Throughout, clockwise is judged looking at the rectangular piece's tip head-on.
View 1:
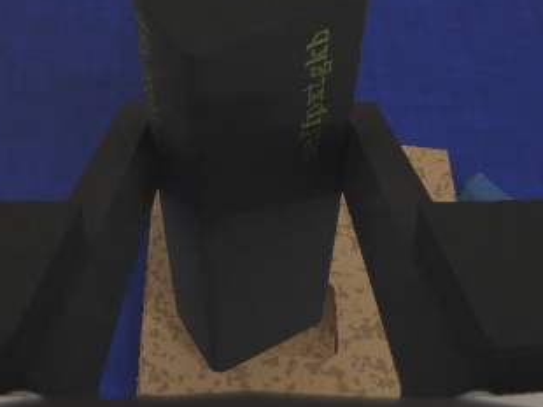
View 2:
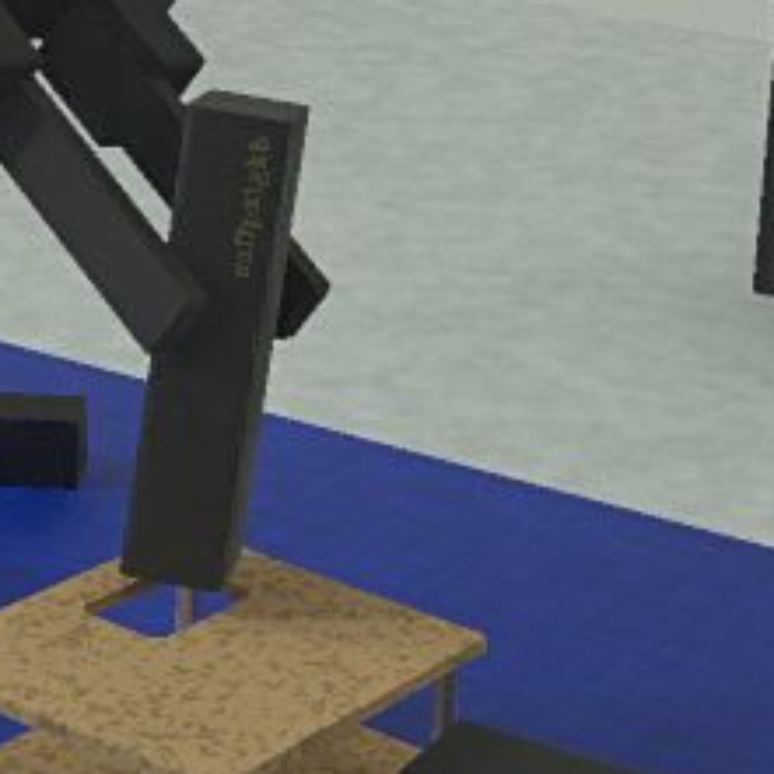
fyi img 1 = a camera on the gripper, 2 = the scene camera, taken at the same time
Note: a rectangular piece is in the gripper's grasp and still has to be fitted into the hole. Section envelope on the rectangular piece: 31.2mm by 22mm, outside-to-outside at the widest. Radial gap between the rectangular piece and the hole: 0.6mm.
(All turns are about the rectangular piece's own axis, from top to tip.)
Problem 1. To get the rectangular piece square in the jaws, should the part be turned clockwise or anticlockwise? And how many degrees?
30° anticlockwise
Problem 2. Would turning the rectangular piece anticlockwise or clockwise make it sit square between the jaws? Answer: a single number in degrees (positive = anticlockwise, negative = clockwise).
30
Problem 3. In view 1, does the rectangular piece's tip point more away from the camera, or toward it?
away
